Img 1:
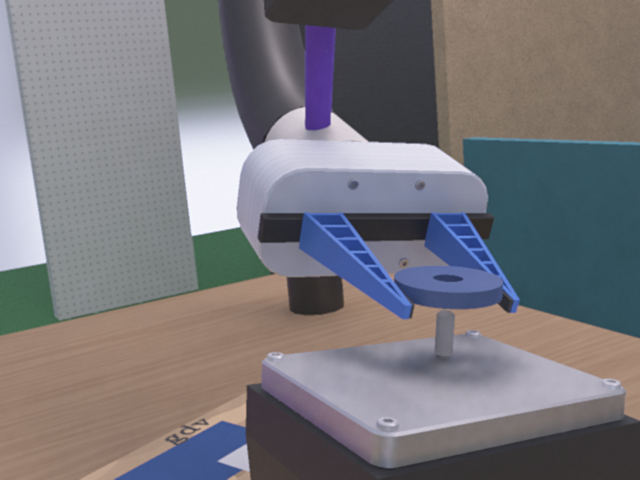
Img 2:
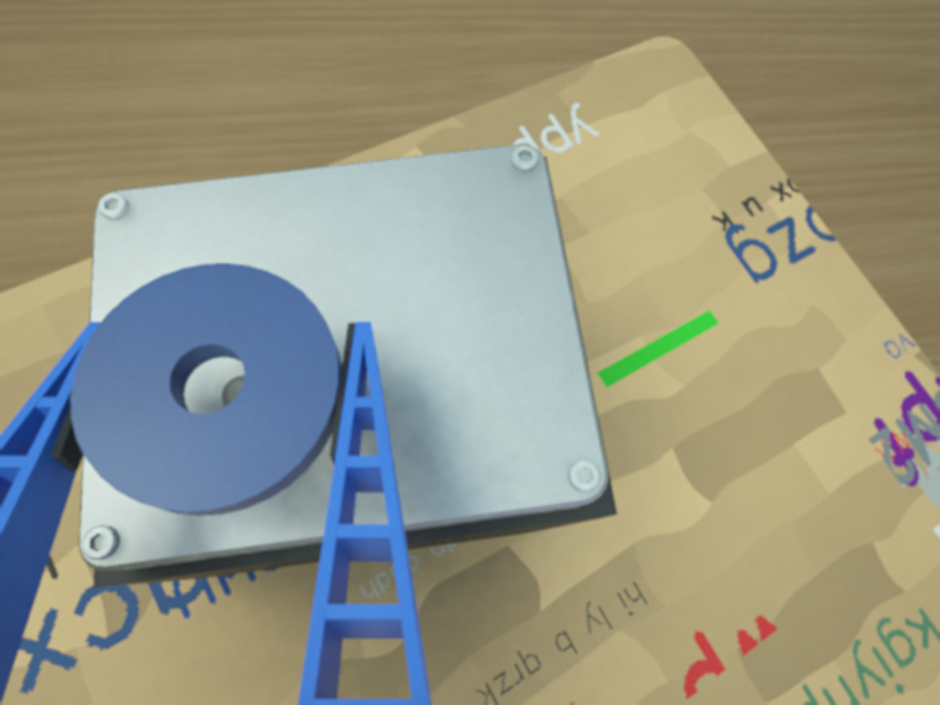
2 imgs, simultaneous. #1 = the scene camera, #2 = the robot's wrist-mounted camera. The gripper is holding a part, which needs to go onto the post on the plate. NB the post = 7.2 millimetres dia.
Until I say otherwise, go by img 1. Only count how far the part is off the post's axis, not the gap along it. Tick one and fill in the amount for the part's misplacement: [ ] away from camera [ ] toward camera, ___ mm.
Away from camera, 1.4 mm
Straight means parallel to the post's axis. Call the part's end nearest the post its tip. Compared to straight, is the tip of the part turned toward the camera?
No
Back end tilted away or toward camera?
toward
